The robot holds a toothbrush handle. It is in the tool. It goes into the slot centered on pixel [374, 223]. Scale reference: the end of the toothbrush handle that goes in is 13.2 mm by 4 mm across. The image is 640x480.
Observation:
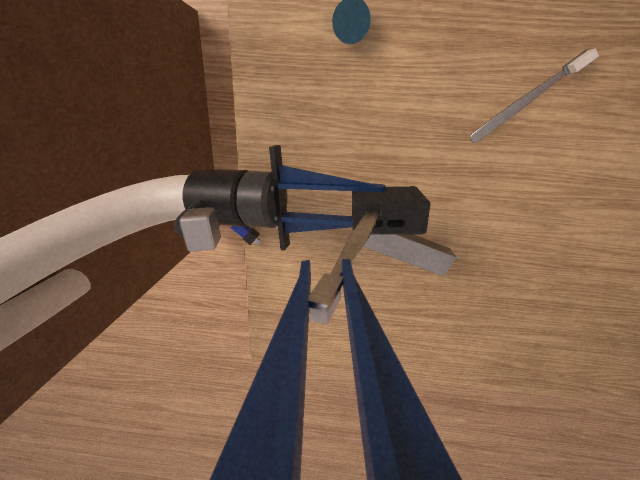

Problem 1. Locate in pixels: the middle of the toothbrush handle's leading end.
[375, 210]
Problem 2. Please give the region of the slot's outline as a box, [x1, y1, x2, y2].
[364, 219, 383, 227]
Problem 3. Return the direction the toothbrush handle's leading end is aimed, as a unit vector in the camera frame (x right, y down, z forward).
[0.37, -0.41, 0.83]
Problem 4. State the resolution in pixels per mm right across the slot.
1.1
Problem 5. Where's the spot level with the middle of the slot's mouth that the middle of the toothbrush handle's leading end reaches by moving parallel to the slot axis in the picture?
[375, 209]
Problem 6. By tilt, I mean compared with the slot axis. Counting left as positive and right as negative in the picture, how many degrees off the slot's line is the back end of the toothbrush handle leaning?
16°
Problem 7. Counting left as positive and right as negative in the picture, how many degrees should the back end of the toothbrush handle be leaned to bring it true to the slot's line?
-16°
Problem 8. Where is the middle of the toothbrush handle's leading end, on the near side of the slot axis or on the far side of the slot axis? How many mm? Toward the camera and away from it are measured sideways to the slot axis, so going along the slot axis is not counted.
near side, 12.4 mm
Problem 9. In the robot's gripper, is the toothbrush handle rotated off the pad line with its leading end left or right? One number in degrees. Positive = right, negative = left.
+22
